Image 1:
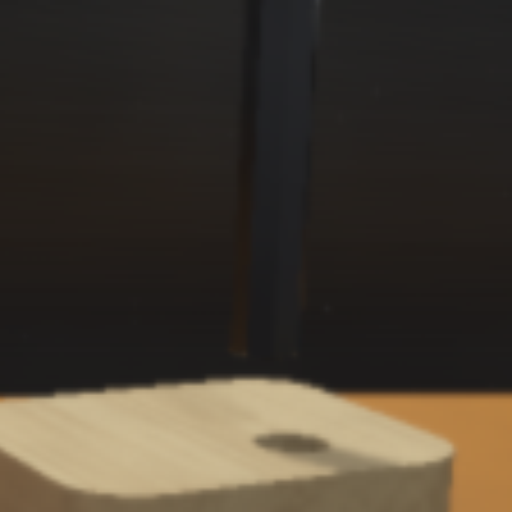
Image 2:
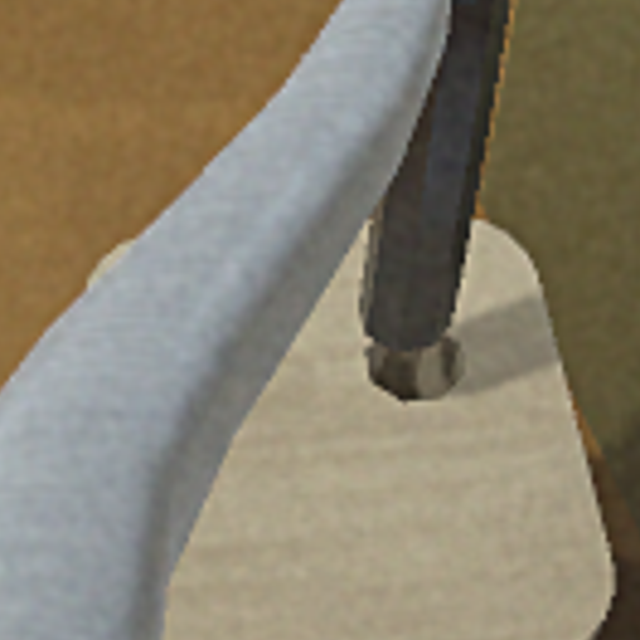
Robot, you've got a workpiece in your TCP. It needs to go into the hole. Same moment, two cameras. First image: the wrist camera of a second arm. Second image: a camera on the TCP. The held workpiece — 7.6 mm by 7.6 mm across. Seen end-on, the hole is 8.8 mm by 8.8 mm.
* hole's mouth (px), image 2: (415, 361)
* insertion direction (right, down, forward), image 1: [-0.04, 0.95, 0.30]
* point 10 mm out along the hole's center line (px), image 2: (429, 294)
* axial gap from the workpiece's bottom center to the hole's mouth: 10.4 mm
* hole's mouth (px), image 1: (292, 442)
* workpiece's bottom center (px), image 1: (265, 351)
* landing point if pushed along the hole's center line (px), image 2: (391, 385)
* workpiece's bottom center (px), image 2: (405, 317)
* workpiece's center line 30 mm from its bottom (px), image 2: (444, 68)
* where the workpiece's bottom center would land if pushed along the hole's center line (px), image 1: (261, 438)
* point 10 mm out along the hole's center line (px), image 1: (296, 357)
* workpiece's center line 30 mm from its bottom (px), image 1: (278, 85)

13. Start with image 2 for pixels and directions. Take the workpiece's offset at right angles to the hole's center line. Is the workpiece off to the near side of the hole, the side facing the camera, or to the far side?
near

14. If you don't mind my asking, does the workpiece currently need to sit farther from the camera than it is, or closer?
farther
